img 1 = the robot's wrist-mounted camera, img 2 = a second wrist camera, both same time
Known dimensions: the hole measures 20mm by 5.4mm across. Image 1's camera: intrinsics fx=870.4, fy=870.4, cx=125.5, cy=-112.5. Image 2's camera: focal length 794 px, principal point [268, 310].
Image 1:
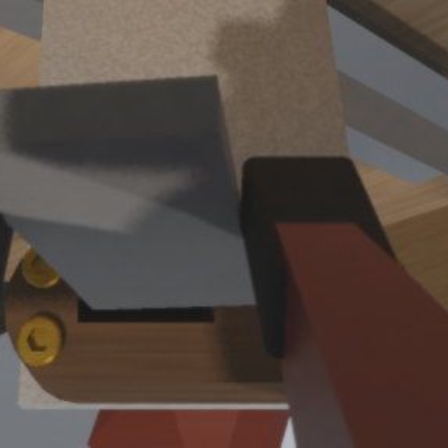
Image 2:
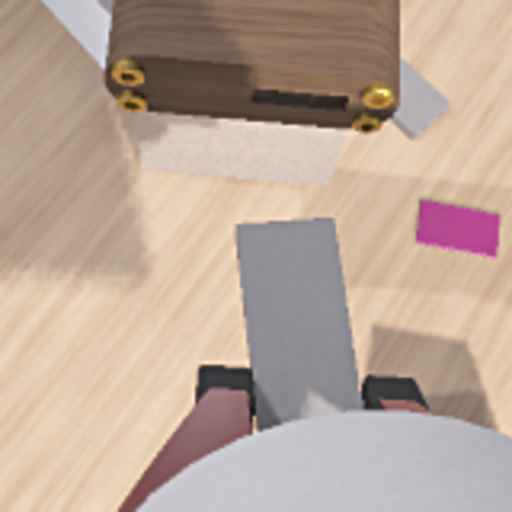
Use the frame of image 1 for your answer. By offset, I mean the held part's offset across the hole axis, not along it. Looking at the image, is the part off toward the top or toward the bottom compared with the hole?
It's off toward the bottom of the image.

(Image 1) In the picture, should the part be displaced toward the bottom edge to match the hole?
No

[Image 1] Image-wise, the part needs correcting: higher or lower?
Higher

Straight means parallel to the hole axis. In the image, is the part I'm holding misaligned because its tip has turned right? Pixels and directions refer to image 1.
Yes

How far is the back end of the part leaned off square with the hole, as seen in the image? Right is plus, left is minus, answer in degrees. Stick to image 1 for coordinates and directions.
-9°

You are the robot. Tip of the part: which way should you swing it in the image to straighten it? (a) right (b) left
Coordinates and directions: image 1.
b

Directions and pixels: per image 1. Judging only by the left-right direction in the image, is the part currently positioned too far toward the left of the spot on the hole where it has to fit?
No
